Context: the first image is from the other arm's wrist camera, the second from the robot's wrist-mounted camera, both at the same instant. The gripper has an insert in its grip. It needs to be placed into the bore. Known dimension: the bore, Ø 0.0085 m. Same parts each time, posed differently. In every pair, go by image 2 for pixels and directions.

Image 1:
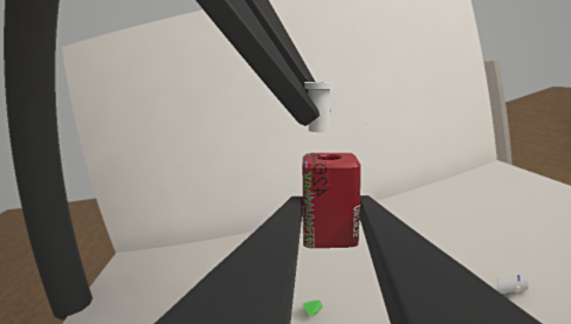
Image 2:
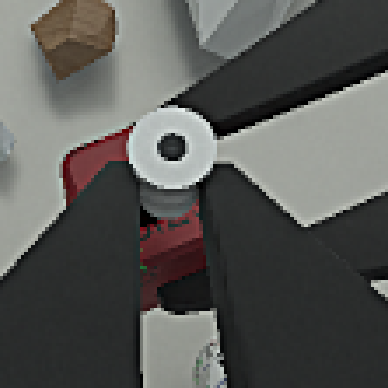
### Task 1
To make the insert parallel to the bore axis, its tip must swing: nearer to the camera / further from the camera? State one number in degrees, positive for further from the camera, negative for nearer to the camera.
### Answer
0

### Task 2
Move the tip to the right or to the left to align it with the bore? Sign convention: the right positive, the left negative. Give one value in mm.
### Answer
-3.8

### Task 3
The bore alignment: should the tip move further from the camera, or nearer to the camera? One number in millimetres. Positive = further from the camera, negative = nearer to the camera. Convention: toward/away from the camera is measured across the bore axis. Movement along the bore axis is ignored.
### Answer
2.2

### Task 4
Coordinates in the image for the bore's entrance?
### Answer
(138, 197)

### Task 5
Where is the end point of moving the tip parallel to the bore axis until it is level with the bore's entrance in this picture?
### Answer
(165, 214)

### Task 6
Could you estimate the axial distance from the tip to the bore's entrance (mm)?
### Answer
10.3 mm

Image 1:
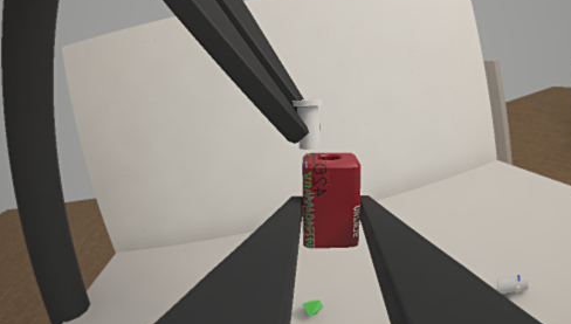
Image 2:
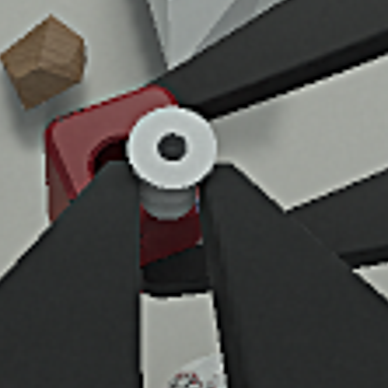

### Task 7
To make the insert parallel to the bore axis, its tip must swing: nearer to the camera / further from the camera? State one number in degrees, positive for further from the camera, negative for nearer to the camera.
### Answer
-4

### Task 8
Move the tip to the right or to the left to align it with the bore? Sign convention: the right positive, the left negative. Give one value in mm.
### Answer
-6.2

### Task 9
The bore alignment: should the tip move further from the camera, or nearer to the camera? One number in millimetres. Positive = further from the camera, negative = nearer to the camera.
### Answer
4.5

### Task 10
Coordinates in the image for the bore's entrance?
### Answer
(123, 166)

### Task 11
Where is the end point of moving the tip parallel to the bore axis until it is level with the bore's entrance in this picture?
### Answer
(165, 203)

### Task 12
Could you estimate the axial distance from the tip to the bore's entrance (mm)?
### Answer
4.1 mm

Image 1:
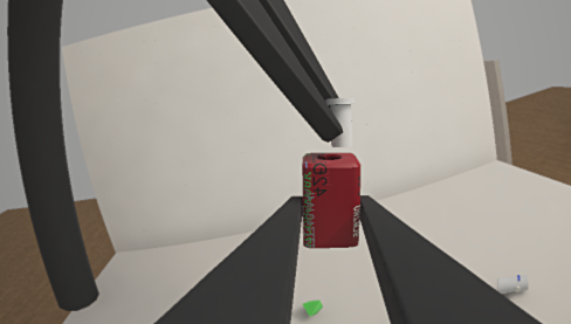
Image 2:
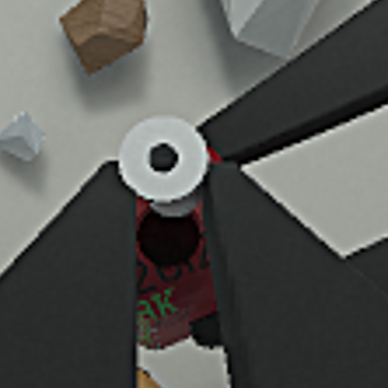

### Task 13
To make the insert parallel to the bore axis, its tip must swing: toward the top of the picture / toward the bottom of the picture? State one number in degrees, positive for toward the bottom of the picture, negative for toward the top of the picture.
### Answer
4

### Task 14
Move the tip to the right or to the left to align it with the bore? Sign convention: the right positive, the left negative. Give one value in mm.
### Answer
-0.8

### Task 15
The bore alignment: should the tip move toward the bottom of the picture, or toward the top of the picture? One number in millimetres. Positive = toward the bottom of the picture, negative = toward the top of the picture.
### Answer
5.3

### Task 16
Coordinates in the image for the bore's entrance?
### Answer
(168, 235)

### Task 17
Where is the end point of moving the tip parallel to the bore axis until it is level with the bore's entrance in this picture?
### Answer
(174, 197)

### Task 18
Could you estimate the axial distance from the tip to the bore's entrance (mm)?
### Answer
4.6 mm
